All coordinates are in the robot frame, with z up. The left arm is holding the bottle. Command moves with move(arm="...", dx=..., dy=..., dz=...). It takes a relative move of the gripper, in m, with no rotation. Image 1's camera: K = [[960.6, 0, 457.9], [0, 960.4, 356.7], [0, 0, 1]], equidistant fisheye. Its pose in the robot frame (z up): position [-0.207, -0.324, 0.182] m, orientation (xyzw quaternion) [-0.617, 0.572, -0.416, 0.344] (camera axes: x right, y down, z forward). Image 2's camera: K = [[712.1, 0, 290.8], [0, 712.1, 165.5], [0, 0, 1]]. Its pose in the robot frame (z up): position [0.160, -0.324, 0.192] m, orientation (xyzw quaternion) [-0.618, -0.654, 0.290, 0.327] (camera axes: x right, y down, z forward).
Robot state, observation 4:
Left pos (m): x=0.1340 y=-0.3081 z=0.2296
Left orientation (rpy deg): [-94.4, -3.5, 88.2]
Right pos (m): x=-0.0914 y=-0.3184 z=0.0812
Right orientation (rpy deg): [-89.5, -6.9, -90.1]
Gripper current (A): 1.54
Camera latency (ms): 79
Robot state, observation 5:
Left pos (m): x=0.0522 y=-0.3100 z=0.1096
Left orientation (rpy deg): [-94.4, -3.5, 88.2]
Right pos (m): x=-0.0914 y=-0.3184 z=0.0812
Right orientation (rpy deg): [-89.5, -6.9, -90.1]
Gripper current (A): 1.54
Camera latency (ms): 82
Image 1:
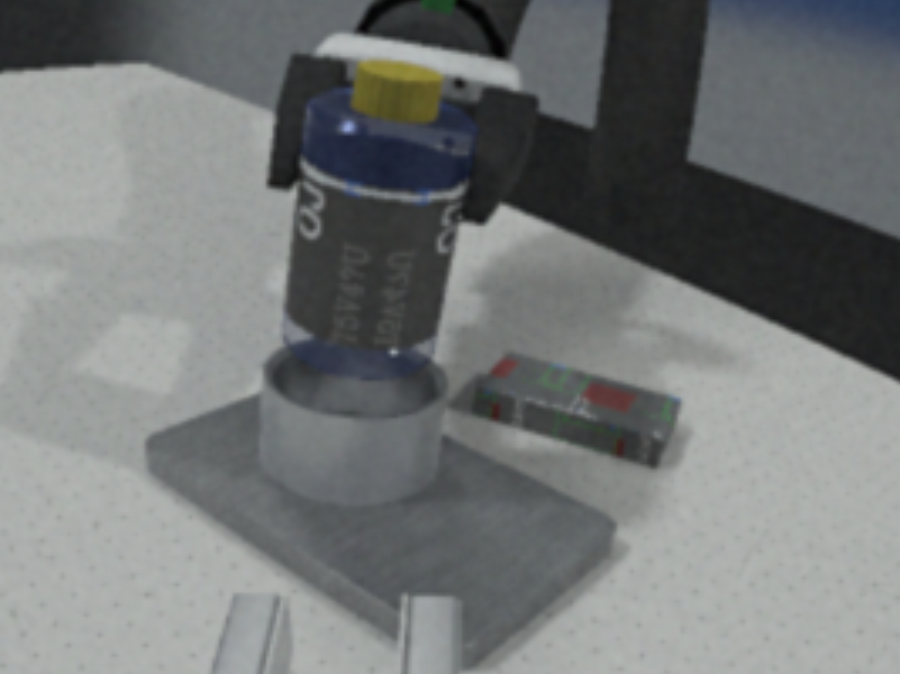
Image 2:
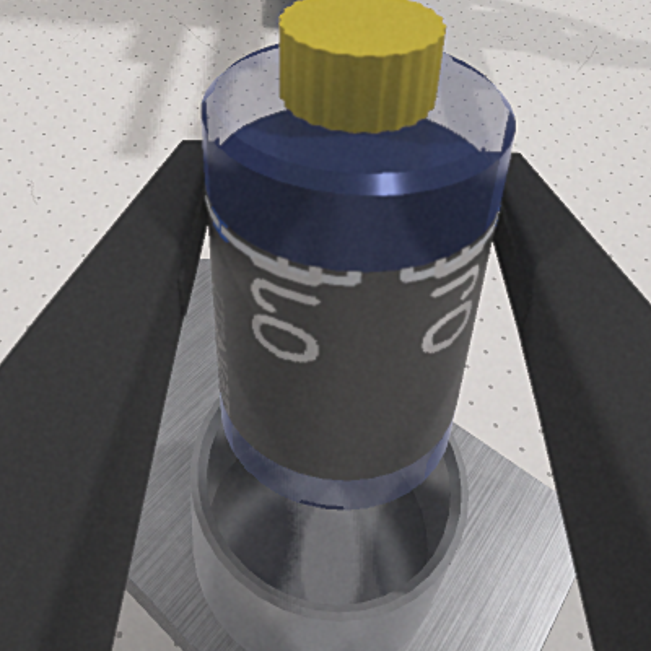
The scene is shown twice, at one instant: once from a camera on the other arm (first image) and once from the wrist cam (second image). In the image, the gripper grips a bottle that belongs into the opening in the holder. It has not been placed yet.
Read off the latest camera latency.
82 ms
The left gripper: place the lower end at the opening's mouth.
move(arm="left", dx=0.0059, dy=0.0001, dz=-0.0140)
